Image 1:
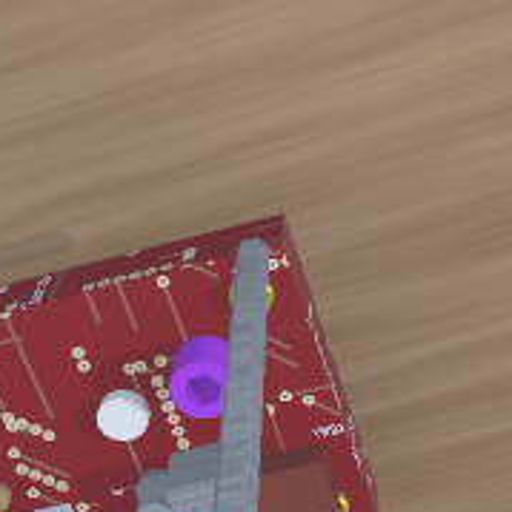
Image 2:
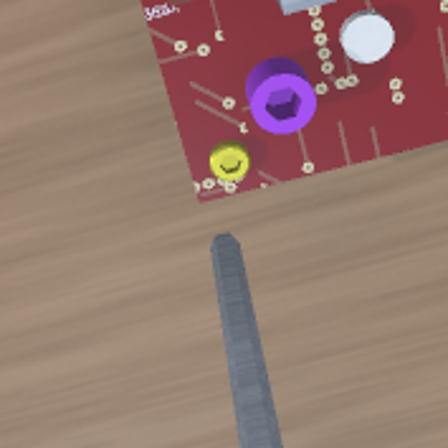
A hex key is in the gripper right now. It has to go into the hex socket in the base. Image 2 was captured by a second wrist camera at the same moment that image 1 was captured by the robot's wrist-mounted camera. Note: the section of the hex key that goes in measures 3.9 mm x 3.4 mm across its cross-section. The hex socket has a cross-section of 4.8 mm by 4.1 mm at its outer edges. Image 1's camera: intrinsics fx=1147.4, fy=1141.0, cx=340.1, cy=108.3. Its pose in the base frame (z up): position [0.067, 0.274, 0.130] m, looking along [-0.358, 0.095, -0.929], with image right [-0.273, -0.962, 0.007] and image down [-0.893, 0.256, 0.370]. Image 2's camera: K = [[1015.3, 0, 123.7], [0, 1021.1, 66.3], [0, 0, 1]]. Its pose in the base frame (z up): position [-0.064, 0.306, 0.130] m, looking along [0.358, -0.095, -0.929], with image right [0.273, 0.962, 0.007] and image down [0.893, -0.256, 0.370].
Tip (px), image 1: (253, 250)
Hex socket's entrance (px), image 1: (202, 390)
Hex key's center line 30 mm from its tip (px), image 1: (240, 436)
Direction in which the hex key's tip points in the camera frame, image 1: [-0.03, -0.46, 0.89]
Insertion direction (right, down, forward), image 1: [-0.01, -0.37, 0.93]
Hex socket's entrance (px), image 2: (283, 104)
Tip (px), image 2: (224, 244)
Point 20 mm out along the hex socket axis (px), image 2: (312, 180)
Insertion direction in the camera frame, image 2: [-0.01, -0.37, 0.93]
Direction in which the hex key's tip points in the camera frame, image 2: [0.01, -0.28, 0.96]
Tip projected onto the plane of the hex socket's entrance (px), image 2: (224, 241)
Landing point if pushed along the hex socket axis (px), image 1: (253, 247)

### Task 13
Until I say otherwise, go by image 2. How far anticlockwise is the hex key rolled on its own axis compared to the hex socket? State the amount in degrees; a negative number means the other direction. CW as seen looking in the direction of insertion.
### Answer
-2

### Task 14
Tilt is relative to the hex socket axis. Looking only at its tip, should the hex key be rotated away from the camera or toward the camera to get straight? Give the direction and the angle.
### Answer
Toward the camera, 6°

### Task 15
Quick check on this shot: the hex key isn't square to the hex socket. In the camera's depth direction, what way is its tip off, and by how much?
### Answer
Away from the camera, 6°

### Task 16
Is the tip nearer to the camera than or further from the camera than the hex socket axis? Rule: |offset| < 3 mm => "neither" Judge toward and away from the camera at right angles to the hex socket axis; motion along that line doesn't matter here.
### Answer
Further

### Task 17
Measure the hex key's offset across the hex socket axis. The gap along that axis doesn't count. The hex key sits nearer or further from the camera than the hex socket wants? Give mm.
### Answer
Further, 17.1 mm.

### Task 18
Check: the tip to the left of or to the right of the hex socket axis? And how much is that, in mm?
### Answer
Left, 11.8 mm

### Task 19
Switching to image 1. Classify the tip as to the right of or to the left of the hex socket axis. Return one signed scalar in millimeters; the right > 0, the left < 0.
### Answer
+3.3
